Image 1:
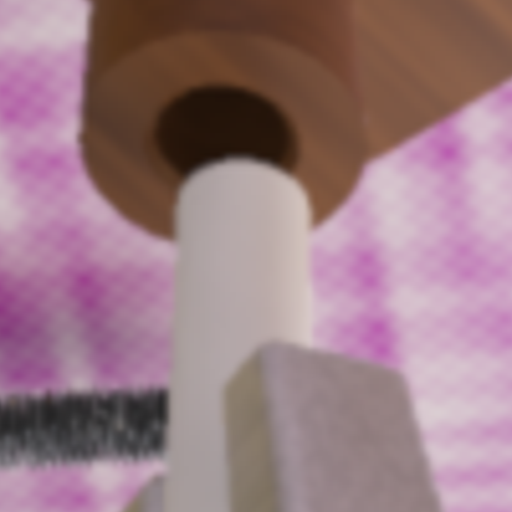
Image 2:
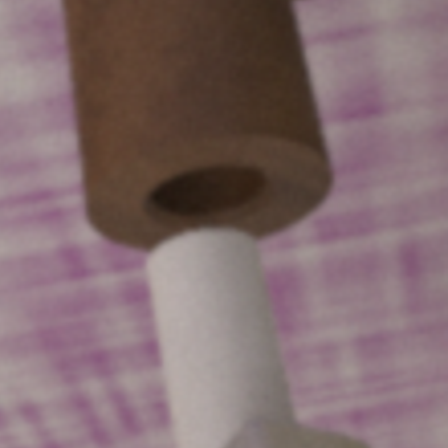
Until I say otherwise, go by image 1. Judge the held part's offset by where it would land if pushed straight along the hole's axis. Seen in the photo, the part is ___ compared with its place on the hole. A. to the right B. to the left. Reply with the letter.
A
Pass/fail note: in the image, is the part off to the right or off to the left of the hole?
Off to the right
